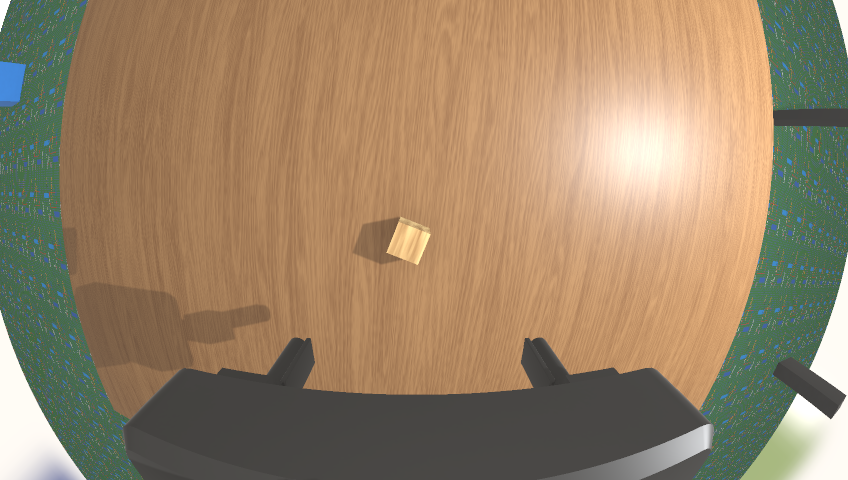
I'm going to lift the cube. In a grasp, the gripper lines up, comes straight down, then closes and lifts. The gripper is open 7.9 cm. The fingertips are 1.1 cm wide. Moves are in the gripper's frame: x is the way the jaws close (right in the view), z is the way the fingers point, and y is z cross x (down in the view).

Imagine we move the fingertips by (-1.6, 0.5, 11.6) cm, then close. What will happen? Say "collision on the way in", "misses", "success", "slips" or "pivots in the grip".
misses

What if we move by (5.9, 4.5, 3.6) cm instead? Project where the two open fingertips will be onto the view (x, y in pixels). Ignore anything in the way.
(454, 386) and (586, 373)

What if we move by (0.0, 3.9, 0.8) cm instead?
(331, 410) and (504, 410)

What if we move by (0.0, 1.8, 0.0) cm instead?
(320, 387) and (515, 387)

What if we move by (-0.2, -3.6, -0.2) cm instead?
(293, 259) and (530, 259)
